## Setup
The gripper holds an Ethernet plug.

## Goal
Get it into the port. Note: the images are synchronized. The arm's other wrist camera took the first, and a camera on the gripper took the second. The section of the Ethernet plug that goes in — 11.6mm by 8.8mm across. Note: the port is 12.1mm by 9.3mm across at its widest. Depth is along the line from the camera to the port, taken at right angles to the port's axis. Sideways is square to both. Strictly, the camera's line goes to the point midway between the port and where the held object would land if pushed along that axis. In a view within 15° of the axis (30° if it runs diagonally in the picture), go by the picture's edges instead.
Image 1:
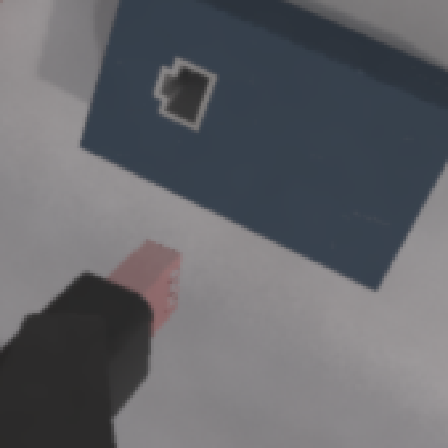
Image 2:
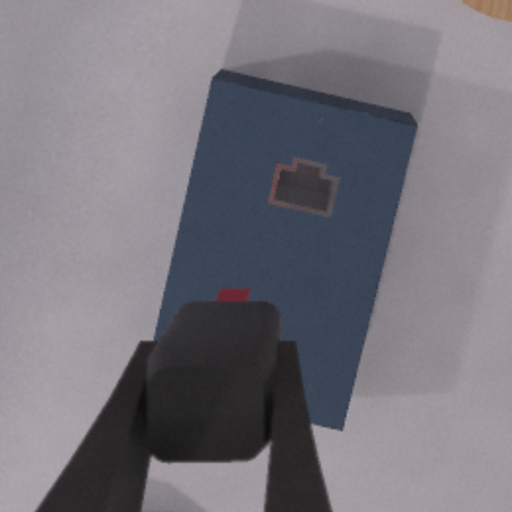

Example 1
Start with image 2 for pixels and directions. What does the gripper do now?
Swing the Ethernet plug's rear end 8 degrees to the far side, pivoting on its tip. Turn it 13 degrees clockwise, as seen from its rear end. Move the Ethernet plug 7.5 mm right and 14.1 mm to the near side. Then guide it straight in.
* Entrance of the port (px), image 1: (187, 94)
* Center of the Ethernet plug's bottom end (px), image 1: (162, 273)
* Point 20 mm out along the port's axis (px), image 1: (150, 140)
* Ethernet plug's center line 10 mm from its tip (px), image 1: (131, 306)
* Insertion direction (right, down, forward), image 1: [0.35, -0.39, 0.85]
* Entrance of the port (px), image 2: (303, 190)
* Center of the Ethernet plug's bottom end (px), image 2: (235, 319)
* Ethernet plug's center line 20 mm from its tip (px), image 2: (224, 354)
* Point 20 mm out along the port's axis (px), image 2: (300, 215)
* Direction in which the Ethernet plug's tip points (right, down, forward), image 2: [-0.03, 0.05, 1.00]
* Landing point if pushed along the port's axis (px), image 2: (257, 243)
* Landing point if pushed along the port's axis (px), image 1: (238, 151)
